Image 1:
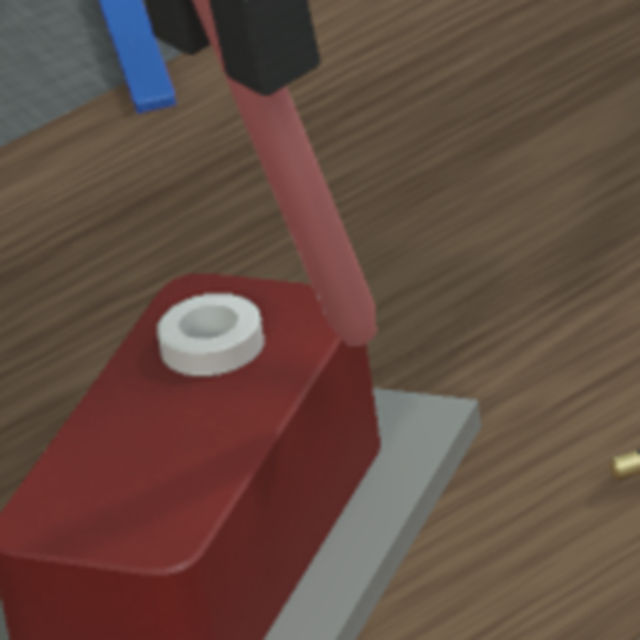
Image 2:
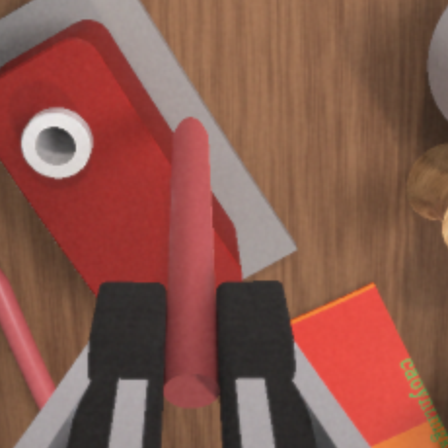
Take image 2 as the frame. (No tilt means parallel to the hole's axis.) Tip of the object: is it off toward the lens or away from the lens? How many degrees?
Toward the lens, 12.4°
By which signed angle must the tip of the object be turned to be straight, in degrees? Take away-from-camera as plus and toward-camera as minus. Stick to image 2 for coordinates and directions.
+12.4°
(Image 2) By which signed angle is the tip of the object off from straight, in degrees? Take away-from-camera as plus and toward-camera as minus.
-12.4°
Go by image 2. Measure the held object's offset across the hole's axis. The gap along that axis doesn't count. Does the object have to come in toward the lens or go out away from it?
out
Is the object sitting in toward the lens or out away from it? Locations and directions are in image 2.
in
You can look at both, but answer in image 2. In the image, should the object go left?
Yes
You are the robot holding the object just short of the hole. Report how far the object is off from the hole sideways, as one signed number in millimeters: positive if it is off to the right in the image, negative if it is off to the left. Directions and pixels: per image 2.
+26.6 mm
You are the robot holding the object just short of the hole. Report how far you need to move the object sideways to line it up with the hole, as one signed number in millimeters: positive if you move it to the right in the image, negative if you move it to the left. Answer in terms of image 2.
-26.6 mm
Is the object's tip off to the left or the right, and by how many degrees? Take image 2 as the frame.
The left, 3.2°
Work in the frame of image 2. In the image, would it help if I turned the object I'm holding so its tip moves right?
Yes
